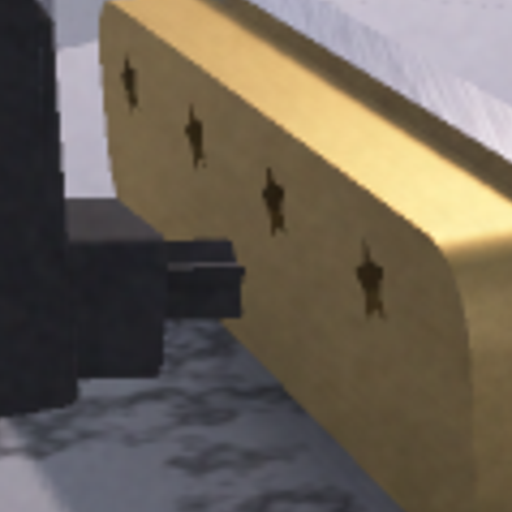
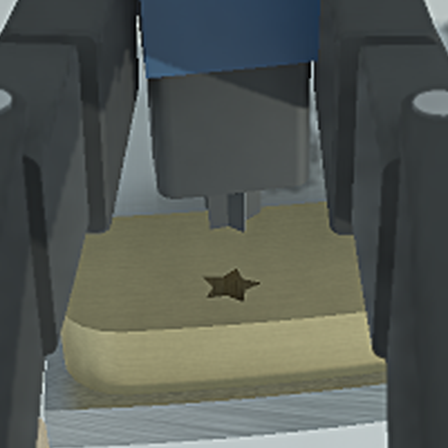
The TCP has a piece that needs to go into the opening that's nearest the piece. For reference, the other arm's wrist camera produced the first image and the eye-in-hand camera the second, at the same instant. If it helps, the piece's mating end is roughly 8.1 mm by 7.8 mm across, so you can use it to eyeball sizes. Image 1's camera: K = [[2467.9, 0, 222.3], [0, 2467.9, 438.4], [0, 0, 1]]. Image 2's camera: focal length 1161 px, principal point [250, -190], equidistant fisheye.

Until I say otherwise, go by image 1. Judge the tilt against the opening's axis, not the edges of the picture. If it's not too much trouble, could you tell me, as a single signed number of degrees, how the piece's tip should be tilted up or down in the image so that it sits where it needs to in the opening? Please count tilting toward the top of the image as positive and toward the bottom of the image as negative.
+7.7°
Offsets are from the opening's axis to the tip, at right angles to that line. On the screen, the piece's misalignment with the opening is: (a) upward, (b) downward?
(a) upward
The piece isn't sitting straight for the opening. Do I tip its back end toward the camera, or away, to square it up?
Away
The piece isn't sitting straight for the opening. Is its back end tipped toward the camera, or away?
Toward
